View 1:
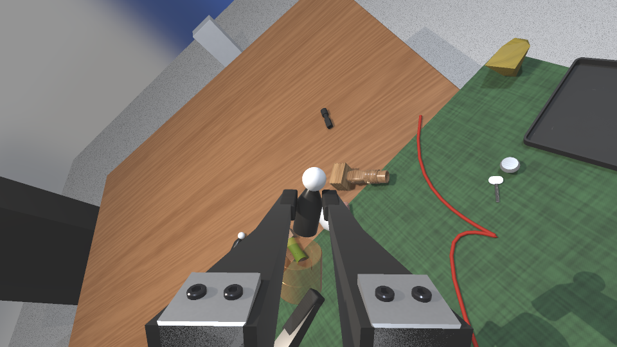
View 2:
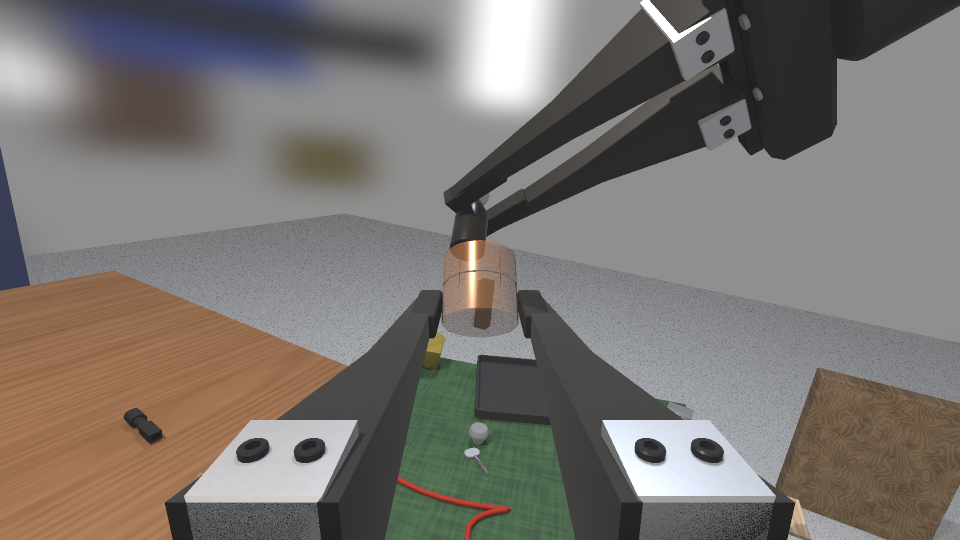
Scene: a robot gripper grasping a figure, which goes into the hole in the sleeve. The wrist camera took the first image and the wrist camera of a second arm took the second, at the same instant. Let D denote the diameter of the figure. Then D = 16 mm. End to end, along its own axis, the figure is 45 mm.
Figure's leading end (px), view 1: (304, 229)
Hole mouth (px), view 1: (298, 252)
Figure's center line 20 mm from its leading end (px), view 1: (309, 203)
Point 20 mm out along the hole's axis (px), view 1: (297, 226)
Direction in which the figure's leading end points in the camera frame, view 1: [-0.15, 0.89, 0.42]
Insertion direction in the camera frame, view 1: [0.02, 0.90, 0.43]
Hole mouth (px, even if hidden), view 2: (480, 258)
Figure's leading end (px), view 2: (466, 251)
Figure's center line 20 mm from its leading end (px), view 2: (471, 219)
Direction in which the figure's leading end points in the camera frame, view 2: [-0.10, 0.80, -0.59]
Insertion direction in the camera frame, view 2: [0.00, 0.88, -0.48]
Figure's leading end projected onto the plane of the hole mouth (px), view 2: (466, 269)
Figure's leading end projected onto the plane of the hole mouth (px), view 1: (305, 241)

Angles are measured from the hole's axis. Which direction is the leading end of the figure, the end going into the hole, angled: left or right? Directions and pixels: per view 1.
left

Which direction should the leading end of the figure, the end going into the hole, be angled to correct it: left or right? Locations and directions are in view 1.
right

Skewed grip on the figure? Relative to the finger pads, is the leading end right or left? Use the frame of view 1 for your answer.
Left

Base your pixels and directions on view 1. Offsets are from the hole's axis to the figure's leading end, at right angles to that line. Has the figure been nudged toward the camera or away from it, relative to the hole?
Away from it

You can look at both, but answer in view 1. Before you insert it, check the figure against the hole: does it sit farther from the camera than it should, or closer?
Farther

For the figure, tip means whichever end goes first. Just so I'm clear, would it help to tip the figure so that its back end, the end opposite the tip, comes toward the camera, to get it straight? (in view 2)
Yes

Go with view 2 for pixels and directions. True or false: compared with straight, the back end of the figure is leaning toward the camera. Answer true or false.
false

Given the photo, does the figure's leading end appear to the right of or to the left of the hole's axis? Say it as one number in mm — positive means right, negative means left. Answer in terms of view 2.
-5.8

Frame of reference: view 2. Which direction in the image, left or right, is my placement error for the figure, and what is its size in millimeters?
Left, 5.8 mm

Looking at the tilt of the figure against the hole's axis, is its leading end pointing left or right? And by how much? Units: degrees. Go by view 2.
6° left
